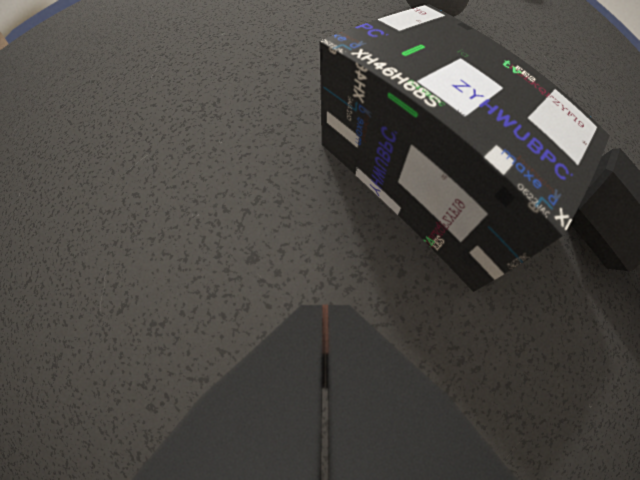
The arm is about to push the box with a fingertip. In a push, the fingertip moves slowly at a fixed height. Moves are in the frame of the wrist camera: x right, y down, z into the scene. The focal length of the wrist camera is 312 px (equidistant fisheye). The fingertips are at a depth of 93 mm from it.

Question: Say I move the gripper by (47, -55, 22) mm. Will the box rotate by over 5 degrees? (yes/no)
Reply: no

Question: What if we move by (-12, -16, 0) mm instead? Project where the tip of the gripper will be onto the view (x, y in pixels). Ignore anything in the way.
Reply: (284, 268)

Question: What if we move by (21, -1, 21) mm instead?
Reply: (379, 302)

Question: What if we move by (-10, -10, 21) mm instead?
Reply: (298, 279)
